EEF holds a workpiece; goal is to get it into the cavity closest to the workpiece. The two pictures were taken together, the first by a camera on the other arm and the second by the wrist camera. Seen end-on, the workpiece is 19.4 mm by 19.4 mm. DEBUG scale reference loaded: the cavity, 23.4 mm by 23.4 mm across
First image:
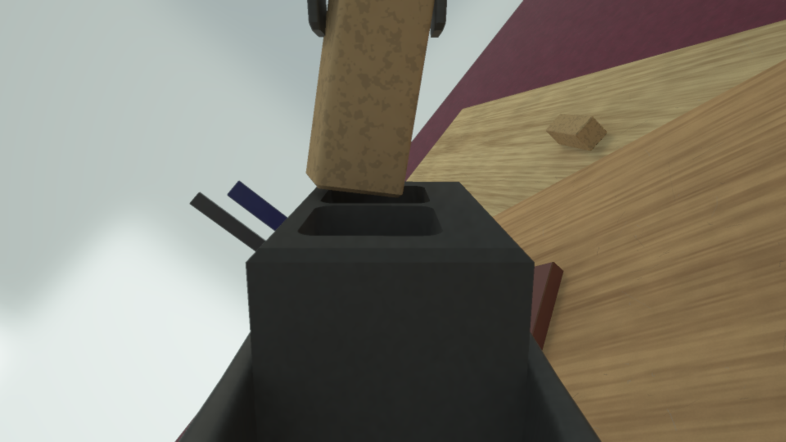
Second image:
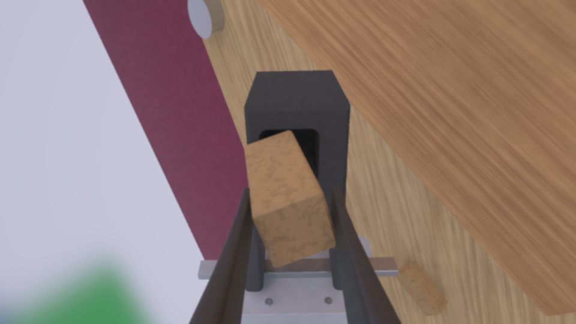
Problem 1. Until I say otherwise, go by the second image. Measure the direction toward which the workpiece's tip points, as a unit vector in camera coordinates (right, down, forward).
[-0.16, -0.39, 0.91]

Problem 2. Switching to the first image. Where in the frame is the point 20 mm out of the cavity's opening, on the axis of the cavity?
[375, 104]

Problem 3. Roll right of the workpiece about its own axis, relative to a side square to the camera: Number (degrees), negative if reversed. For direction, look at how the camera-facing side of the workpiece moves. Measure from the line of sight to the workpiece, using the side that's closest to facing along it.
+12.7

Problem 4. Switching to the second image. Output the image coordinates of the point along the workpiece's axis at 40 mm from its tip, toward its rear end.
[292, 214]

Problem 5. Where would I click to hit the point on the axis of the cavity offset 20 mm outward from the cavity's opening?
[289, 182]

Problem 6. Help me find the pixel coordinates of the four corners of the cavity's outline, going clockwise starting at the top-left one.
[258, 129], [319, 128], [318, 181], [261, 182]

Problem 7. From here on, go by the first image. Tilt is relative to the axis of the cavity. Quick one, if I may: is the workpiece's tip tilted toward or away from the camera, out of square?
Toward

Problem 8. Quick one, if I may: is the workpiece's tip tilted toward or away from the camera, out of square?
Toward

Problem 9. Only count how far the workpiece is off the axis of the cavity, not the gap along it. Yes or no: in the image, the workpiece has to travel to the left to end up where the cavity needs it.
No

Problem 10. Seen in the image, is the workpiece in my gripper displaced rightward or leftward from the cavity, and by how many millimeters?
Leftward, 5.7 mm

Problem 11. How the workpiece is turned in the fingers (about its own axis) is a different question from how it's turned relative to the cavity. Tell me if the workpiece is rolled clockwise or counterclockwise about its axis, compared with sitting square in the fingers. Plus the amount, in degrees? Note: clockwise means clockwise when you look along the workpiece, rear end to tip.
Counterclockwise, 16.3°

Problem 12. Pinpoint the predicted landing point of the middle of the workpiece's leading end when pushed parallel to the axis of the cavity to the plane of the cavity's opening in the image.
[351, 193]

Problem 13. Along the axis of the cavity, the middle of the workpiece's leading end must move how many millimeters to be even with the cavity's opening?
1.6 mm

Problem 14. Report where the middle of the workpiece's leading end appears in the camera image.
[351, 186]

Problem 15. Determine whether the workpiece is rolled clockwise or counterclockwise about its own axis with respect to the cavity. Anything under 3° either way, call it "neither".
Counterclockwise

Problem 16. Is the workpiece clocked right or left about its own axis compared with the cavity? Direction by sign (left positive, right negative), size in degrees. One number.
-16.1

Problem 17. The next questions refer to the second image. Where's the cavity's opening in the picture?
[289, 156]

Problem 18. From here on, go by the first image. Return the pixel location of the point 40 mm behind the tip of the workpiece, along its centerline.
[378, 4]

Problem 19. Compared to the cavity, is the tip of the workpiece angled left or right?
Left.

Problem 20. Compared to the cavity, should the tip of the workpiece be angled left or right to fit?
Right.

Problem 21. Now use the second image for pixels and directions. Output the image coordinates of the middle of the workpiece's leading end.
[275, 158]

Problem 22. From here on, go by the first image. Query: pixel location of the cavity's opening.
[376, 193]

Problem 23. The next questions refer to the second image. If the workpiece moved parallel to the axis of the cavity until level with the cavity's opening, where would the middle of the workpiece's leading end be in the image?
[275, 157]
